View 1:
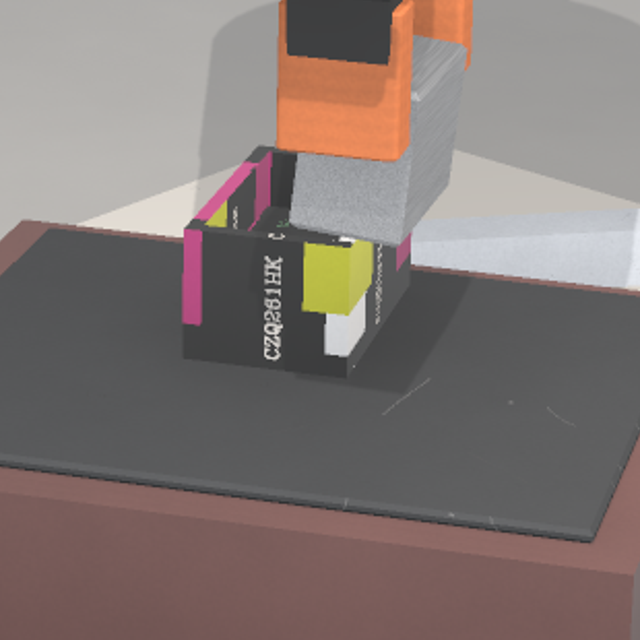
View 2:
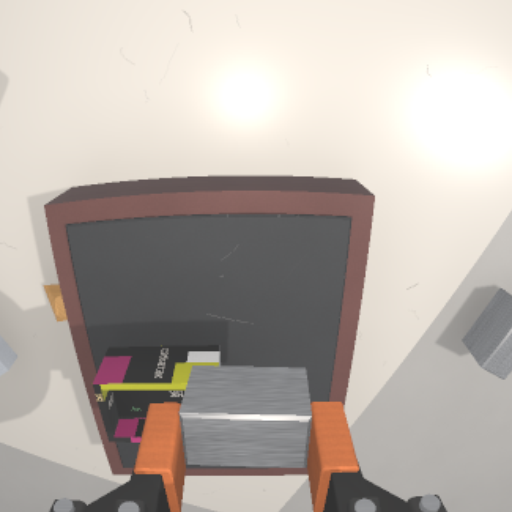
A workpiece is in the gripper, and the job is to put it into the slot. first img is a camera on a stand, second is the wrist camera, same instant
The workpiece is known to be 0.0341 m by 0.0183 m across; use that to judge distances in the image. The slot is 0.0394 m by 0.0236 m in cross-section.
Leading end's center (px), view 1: [370, 208]
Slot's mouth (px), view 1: [302, 194]
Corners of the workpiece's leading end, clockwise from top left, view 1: [347, 172], [440, 190], [395, 247], [296, 227]
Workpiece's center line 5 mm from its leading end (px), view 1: [374, 179]
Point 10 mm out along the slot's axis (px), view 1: [303, 140]
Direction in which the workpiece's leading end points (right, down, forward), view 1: [-0.14, 0.95, 0.26]
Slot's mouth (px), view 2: [158, 414]
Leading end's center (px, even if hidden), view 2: [249, 390]
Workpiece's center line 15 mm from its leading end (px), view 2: [246, 419]
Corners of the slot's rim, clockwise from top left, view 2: [101, 390], [209, 389], [213, 437], [114, 437]
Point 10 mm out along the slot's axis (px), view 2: [154, 433]
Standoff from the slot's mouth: 12 mm
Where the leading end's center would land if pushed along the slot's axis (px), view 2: [248, 368]
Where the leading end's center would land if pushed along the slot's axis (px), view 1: [368, 274]

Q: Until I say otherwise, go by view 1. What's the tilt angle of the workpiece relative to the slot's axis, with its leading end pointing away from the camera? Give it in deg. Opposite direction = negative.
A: -2

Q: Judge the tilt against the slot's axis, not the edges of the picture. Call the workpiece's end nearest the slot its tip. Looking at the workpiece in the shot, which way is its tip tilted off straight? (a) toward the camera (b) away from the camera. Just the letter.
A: a

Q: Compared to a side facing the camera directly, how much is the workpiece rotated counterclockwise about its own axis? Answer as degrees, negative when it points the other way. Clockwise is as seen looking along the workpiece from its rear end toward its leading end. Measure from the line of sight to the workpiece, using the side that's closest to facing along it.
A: -12

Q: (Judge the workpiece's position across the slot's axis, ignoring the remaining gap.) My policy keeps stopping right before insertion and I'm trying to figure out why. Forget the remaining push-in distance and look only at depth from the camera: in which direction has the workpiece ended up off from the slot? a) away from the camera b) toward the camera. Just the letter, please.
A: b

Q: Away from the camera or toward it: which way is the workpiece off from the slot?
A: toward

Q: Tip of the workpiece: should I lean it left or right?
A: Right.

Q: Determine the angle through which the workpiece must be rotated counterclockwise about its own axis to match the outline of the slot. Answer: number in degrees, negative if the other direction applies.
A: 0
